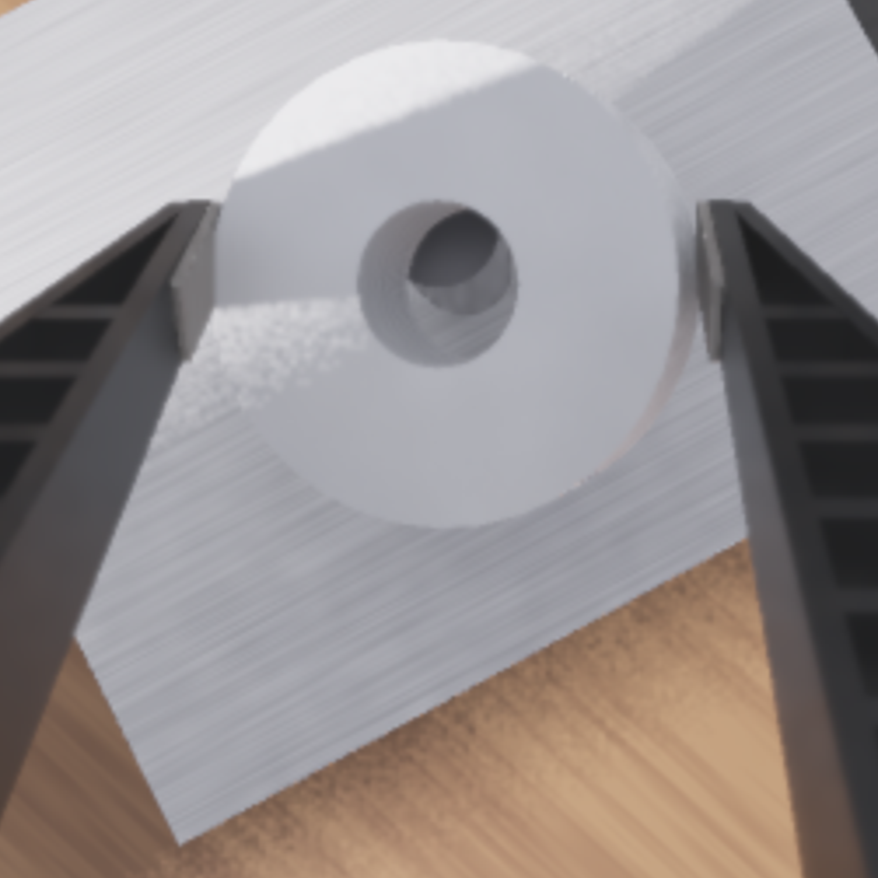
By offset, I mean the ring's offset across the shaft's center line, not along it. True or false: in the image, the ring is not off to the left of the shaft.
True

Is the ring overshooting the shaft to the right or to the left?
right

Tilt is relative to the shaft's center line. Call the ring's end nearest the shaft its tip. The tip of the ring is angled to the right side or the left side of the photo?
It is angled to the right side.

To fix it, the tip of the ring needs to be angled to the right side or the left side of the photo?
It needs to be angled to the left side.

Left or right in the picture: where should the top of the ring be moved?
Right

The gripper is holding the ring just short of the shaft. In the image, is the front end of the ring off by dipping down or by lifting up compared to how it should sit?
up

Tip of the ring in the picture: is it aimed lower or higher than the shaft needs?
higher

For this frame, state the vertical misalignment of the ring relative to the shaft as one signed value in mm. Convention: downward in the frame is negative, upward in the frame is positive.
-6.6 mm

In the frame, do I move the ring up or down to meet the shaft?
up

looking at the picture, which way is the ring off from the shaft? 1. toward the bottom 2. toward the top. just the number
1
